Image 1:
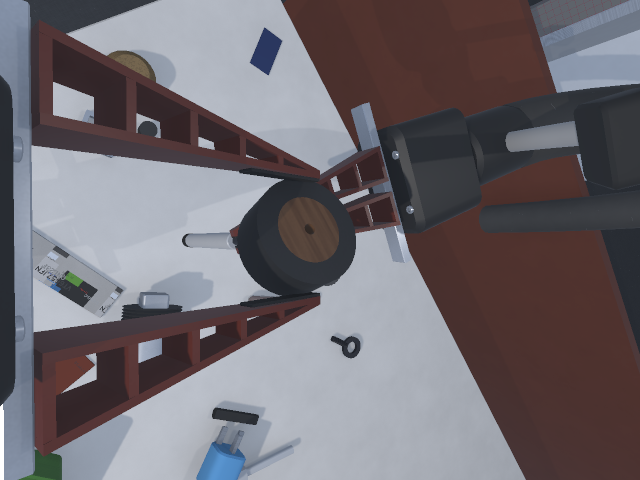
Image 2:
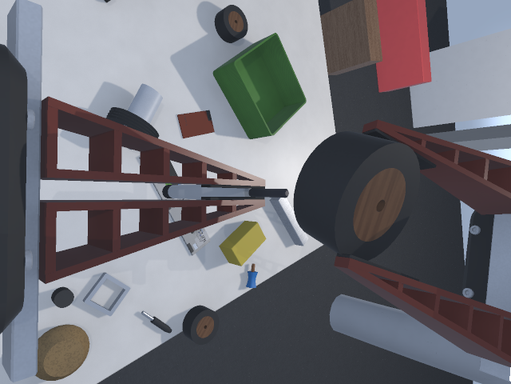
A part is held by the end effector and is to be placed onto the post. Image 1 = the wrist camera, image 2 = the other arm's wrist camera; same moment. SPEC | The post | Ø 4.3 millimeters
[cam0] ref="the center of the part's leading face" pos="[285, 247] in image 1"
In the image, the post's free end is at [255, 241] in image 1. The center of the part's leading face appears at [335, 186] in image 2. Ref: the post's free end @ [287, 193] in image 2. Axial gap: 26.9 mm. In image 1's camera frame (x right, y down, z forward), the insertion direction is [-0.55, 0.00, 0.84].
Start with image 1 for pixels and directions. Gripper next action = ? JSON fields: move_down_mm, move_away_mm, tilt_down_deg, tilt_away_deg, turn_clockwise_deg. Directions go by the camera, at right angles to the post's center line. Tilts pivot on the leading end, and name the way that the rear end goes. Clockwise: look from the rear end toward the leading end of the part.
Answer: {"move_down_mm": -2.4, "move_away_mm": -2.2, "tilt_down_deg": 20, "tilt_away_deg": 1, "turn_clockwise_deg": 0}
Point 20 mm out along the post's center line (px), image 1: [273, 241]
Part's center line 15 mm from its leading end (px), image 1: [302, 234]
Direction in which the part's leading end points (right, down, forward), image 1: [-0.51, 0.34, 0.79]
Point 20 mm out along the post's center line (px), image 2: [322, 193]
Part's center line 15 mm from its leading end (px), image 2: [365, 199]
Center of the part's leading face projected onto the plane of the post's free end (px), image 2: [285, 186]
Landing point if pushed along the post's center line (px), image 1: [259, 246]

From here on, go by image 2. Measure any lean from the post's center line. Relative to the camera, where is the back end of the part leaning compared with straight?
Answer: Toward the camera

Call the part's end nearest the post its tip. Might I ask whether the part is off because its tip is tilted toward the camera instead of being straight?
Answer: No

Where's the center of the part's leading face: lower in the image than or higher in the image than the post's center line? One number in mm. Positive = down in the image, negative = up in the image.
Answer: -3

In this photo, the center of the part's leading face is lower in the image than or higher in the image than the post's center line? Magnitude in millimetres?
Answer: 3 mm higher

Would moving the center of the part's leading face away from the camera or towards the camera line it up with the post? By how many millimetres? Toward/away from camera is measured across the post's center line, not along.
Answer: 1 mm away

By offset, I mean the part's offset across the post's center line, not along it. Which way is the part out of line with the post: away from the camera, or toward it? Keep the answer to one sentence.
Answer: It is out of line toward the camera.
